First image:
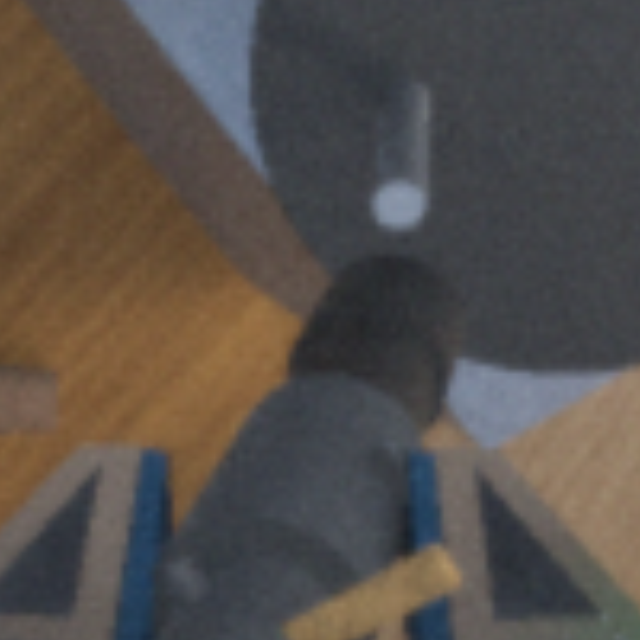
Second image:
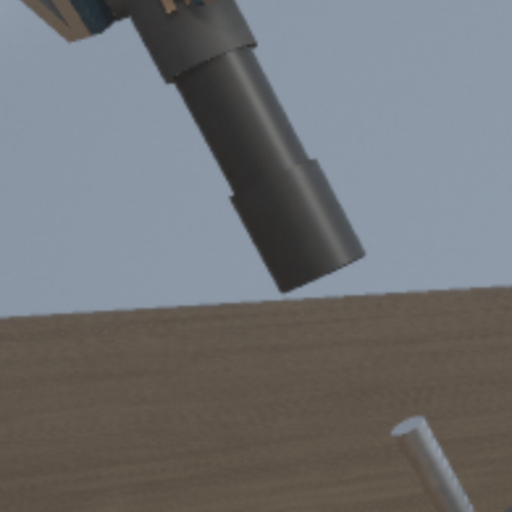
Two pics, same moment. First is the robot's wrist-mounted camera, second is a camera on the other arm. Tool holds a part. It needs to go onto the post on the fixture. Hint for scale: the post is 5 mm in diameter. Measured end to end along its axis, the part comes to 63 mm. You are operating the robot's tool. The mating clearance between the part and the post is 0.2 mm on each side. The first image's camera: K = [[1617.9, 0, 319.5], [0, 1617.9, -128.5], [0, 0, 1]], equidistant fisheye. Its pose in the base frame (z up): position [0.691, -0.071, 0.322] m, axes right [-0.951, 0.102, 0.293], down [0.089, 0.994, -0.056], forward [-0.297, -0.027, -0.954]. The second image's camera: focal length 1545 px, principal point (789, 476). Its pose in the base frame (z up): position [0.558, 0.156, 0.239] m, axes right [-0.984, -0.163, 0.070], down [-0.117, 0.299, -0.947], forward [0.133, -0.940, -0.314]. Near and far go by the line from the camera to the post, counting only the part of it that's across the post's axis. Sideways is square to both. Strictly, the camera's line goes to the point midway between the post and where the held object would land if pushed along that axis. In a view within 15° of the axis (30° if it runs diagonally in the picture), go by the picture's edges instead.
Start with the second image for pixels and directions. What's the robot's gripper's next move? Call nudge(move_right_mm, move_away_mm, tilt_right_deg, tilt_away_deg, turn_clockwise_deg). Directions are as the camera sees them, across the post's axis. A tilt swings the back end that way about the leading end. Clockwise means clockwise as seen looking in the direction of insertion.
nudge(0.0, 0.0, -1, -12, 0)
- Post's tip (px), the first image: (399, 205)
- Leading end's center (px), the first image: (391, 323)
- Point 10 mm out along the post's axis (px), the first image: (396, 250)
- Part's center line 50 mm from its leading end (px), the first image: (267, 599)
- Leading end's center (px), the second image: (324, 274)
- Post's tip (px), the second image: (407, 425)
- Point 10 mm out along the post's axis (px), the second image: (374, 365)
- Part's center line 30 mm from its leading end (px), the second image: (211, 63)
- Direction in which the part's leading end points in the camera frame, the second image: [0.40, 0.88, 0.26]
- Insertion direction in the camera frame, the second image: [0.35, 0.82, 0.45]
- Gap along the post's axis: 24 mm
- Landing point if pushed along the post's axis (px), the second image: (407, 425)
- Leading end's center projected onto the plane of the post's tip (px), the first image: (399, 205)
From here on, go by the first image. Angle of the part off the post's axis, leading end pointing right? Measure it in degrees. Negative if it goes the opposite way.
6
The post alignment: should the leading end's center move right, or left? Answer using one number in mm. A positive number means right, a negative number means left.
0
